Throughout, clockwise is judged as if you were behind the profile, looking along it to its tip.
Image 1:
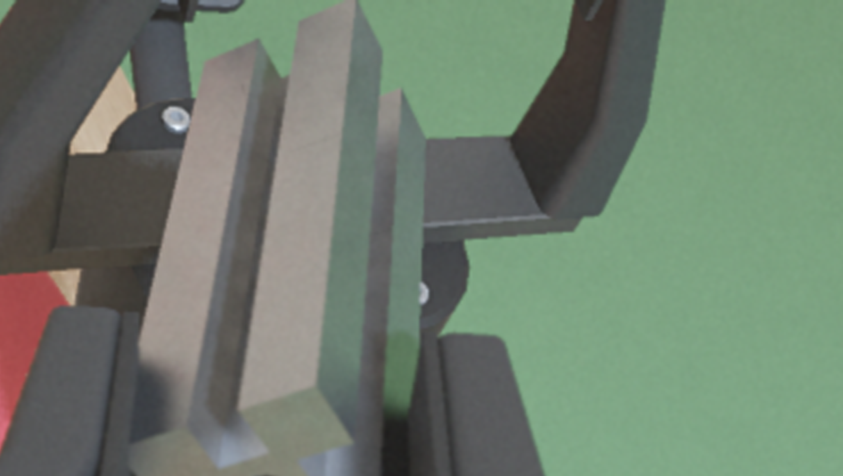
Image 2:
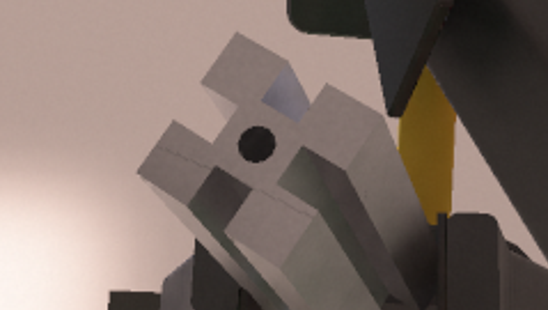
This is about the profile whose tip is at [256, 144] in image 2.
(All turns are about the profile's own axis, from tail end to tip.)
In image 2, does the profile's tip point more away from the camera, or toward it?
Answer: toward

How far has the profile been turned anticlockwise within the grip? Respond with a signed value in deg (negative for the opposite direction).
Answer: 32

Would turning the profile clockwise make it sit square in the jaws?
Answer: yes
